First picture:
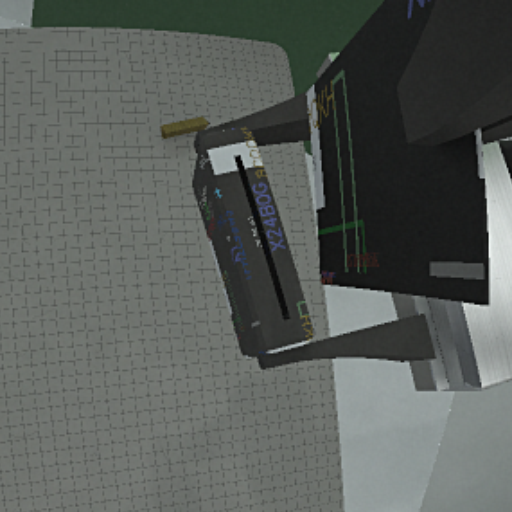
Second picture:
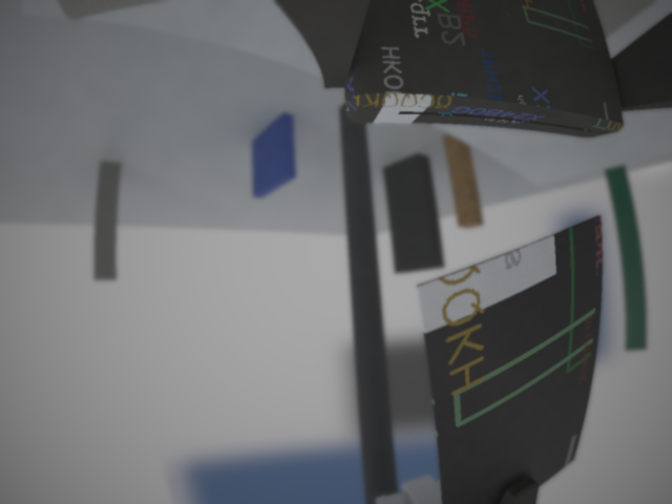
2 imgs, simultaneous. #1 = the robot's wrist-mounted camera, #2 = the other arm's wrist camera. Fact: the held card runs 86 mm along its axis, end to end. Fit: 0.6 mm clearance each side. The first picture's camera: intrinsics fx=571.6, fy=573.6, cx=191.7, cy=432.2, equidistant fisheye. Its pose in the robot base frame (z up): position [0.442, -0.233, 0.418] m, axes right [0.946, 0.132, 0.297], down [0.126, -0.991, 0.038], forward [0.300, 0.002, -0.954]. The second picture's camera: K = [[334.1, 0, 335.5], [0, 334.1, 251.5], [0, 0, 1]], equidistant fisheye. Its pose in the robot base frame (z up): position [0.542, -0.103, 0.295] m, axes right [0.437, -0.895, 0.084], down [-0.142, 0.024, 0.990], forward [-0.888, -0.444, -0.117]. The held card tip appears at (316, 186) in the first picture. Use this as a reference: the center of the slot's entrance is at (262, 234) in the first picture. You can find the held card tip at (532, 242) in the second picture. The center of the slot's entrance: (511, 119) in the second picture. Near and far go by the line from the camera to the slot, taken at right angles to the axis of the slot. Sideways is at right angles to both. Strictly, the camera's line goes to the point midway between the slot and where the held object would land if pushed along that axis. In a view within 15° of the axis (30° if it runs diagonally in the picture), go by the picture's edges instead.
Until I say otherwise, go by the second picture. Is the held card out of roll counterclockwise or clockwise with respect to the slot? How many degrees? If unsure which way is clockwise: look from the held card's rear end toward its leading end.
11° clockwise
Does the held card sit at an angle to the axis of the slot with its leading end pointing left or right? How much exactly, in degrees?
6° left
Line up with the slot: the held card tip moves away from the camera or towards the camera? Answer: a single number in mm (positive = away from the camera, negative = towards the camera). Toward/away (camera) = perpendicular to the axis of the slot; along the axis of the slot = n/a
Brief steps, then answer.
The second picture: leading end at (532, 242), slot at (511, 119)
The first picture: leading end at (316, 186), slot at (262, 234)
Let g be the gap along the axis, d the offset away from the second picture's camera, and s the offset to the right in the second picture
s ≈ 3.1 mm
In the second picture it looks 23.6 mm out along the axis: 0.97 g + 0.24 d = 23.6
In the first picture it looks 19.8 mm out along the axis: 0.31 g - 0.95 d - 0.07 s = 19.8
Solving: g = 27.3 mm, d = -12.2 mm
Final answer: 12.2
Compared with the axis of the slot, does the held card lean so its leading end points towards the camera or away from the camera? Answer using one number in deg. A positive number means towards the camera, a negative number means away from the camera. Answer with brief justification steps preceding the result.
If it were straight, the held card would be seen about 96° from end-on
It's seen about 105° from end-on
Its rear end leans 105 - 96 = 9° away from the camera, so its leading end points towards the camera
Final answer: 9
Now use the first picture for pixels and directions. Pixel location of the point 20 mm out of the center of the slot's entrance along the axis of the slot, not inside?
(275, 217)
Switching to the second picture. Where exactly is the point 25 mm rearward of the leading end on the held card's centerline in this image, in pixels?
(535, 351)
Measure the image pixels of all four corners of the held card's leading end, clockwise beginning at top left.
(422, 282), (595, 215), (598, 215), (425, 283)
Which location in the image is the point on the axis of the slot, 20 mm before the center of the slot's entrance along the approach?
(518, 204)
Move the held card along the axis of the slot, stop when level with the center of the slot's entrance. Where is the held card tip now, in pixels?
(523, 104)
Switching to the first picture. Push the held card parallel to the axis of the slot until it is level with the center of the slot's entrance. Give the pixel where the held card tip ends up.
(293, 214)
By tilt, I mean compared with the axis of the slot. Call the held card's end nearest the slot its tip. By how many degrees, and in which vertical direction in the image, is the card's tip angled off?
11° up
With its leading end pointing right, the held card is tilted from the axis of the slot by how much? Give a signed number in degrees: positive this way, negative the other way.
1
